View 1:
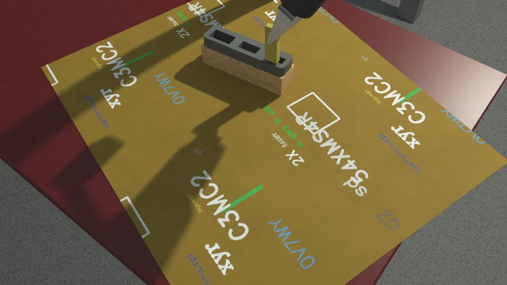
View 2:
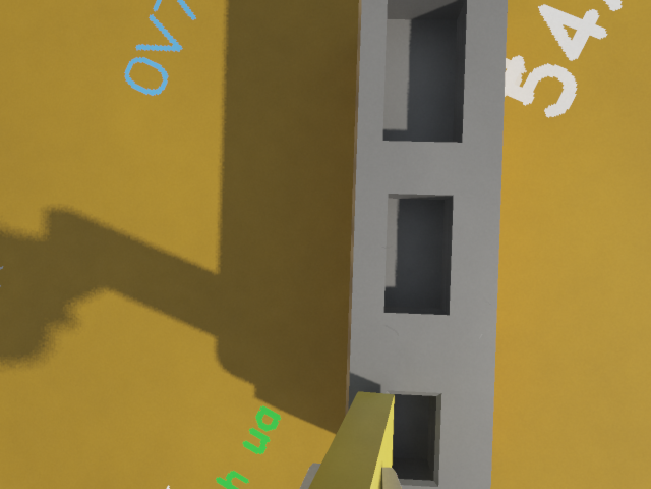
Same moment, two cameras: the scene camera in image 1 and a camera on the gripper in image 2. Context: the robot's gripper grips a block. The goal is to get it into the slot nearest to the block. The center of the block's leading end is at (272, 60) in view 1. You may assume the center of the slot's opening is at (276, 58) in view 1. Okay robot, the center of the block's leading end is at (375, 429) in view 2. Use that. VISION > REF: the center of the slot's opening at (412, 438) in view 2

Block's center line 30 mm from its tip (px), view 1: (272, 42)
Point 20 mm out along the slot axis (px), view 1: (278, 46)
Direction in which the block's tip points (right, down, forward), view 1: [0.02, 0.58, 0.81]
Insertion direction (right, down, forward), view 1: [-0.05, 0.66, 0.75]
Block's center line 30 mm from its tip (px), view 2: (359, 481)
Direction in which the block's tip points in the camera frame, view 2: [0.18, 0.01, 0.98]
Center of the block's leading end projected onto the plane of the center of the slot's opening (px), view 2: (374, 426)
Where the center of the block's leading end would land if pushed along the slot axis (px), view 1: (272, 61)
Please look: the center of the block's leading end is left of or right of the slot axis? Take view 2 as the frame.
Left
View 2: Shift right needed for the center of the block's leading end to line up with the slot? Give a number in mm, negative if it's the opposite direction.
8.2
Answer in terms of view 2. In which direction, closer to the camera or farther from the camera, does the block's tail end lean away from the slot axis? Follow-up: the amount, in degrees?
Closer, 1.8°
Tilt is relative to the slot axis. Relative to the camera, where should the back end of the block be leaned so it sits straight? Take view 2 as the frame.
Away from the camera
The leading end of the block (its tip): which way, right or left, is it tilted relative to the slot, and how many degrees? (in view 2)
Right, 6.8°
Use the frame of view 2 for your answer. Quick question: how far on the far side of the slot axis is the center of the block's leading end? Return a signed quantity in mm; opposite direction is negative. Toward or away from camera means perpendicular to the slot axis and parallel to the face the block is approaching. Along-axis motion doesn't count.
-4.2
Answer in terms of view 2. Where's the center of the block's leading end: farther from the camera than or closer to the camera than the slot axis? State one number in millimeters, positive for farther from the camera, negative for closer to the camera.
-4.2
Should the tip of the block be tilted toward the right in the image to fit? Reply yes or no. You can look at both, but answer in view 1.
no
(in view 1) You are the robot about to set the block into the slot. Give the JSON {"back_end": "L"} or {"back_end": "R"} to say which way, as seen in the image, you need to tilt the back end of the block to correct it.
{"back_end": "R"}
